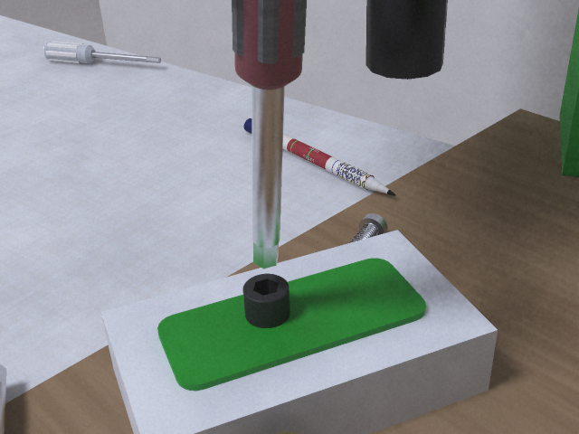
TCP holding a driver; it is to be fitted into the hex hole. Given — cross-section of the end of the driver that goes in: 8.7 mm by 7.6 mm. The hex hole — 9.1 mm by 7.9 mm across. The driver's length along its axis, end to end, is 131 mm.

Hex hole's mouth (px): (265, 286)
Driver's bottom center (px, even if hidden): (265, 260)
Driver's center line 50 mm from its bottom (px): (267, 135)
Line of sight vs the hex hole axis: 52 deg
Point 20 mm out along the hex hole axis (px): (262, 237)
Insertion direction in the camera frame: [0.03, 0.84, 0.54]
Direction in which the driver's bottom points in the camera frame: [-0.03, 0.74, 0.67]
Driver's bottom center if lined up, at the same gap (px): (264, 261)
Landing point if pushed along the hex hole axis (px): (267, 286)
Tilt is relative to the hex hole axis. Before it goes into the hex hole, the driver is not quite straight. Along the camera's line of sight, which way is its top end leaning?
Toward the camera
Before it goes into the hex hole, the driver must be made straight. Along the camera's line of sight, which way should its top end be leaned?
Away from the camera
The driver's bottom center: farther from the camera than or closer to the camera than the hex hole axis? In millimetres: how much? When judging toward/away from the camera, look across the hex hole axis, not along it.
0 mm
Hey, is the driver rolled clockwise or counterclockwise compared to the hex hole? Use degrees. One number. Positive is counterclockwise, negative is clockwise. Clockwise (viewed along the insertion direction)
-1
